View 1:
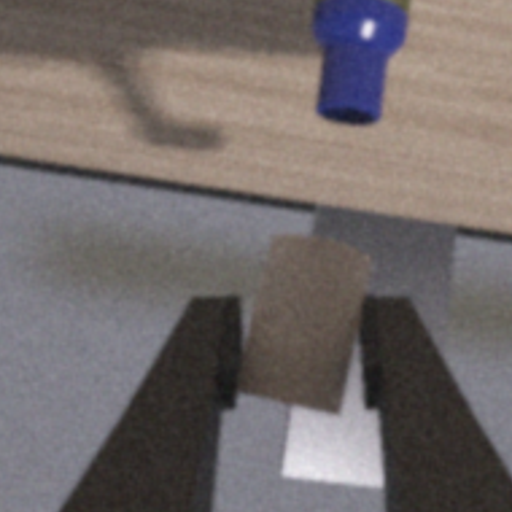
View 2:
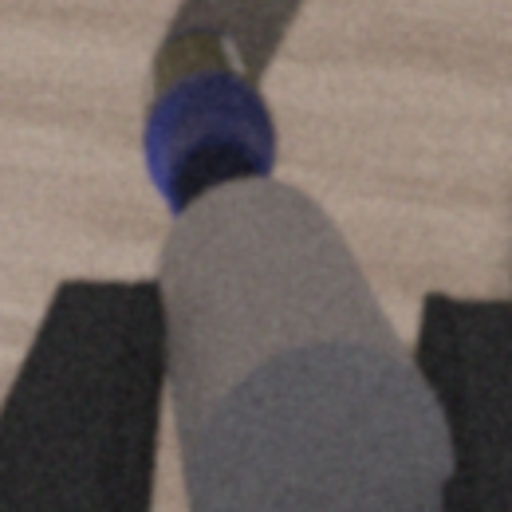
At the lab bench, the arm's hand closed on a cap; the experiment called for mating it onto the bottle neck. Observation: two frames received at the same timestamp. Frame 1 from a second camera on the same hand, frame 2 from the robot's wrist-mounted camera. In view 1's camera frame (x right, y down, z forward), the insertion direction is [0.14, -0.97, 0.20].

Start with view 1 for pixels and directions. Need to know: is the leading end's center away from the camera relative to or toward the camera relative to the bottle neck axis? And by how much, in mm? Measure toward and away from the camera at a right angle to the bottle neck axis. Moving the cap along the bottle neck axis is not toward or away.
0.5 mm away
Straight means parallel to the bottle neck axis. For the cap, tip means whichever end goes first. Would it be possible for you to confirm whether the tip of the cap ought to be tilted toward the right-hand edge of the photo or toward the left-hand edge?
It ought to be tilted toward the left-hand edge.
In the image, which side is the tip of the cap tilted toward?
Right
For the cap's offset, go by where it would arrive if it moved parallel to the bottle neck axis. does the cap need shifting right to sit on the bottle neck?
yes
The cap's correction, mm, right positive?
1.5 mm
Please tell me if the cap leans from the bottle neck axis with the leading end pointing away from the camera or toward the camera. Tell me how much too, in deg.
4.5° away
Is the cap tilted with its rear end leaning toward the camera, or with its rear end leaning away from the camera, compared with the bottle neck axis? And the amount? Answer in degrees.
4.5° toward
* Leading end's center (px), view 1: [321, 249]
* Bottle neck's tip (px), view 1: [347, 116]
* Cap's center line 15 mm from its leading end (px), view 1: [302, 332]
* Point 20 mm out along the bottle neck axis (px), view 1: [333, 221]
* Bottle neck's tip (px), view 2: [218, 189]
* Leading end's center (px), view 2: [251, 277]
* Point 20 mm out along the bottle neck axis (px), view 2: [231, 260]
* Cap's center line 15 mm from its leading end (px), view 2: [285, 373]
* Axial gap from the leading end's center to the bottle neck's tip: 25.3 mm
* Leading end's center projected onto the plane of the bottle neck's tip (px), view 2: [231, 184]
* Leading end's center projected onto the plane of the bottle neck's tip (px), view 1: [339, 115]
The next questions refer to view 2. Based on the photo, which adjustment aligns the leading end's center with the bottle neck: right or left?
Left
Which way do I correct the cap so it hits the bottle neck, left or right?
left
